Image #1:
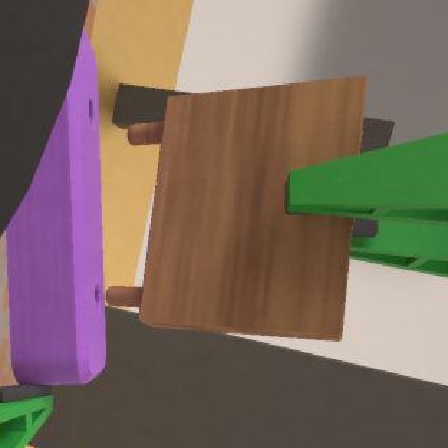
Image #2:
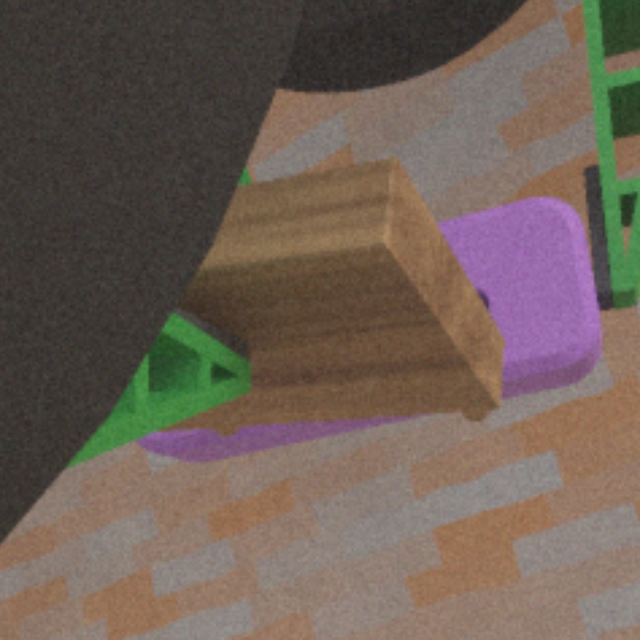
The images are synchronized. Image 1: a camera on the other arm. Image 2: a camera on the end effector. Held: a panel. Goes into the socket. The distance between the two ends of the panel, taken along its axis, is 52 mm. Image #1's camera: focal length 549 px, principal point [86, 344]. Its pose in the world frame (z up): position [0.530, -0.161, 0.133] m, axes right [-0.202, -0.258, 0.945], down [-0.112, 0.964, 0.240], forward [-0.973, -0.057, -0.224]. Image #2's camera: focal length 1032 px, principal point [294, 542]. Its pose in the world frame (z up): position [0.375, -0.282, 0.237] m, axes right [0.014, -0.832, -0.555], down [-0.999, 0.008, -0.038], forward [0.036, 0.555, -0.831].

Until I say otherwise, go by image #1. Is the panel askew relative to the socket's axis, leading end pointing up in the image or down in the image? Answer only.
up

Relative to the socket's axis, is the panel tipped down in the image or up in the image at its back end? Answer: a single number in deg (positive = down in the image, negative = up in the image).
2.8

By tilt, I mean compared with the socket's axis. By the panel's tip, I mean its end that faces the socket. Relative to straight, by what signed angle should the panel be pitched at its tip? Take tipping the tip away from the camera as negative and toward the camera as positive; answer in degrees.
+14.8°

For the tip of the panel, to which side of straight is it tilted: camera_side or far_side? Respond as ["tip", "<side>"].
["tip", "far_side"]

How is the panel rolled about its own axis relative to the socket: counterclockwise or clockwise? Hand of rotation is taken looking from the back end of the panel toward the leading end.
clockwise

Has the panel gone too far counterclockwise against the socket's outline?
No

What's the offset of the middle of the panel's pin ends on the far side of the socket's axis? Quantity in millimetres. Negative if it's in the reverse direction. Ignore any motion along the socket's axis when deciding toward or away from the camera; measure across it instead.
12.7
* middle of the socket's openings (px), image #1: [94, 206]
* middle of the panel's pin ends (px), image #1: [119, 214]
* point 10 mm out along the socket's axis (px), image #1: [139, 203]
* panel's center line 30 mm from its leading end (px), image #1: [243, 212]
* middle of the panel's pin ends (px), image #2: [347, 415]
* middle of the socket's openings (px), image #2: [339, 339]
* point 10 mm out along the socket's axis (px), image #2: [321, 324]
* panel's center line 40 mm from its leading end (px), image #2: [215, 291]
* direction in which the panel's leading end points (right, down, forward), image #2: [0.43, 0.26, 0.86]
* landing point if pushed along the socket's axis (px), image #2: [353, 419]
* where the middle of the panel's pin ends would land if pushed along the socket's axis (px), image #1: [104, 215]

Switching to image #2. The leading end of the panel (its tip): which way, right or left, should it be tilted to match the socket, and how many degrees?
Left, 7.6°

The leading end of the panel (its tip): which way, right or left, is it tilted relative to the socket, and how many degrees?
Right, 7.6°
